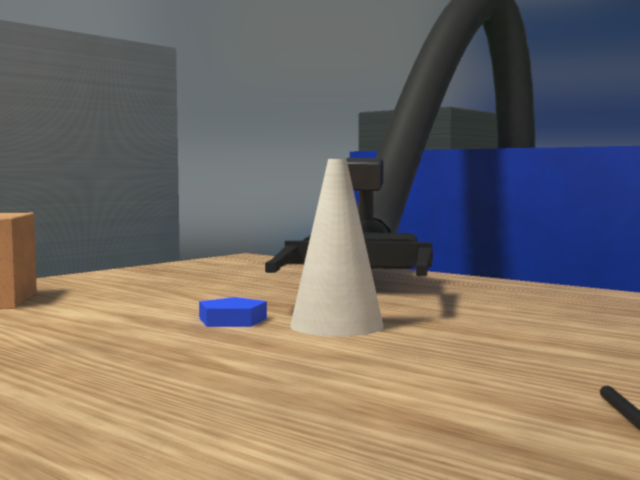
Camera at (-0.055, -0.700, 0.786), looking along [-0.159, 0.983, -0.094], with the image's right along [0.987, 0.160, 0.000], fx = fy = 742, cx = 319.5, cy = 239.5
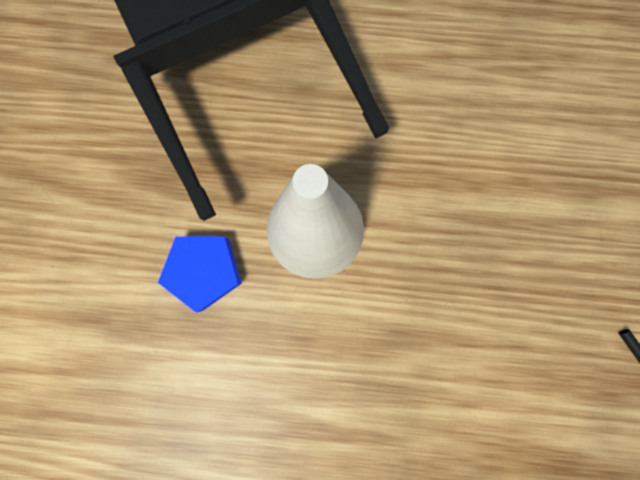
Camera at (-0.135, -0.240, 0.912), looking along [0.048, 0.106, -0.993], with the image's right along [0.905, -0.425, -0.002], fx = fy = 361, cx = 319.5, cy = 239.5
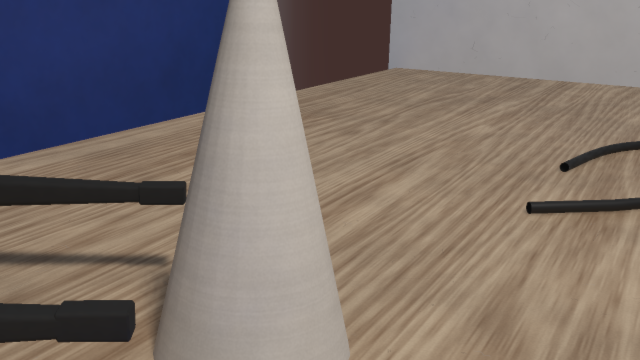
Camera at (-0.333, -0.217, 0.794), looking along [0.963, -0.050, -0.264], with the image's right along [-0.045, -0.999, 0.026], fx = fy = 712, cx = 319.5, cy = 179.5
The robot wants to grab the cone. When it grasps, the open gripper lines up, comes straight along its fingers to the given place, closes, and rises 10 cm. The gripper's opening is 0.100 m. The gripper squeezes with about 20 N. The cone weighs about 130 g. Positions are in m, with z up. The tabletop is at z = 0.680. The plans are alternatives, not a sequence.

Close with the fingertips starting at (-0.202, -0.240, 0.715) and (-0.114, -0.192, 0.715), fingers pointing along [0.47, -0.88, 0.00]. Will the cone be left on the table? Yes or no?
Yes

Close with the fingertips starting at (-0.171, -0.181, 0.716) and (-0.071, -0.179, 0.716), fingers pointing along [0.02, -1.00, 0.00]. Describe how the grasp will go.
The fingers miss it, and close on air.

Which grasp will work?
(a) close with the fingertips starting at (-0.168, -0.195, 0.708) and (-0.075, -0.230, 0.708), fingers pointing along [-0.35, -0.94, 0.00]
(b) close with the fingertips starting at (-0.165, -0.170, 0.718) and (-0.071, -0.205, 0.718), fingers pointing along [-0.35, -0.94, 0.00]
(a)
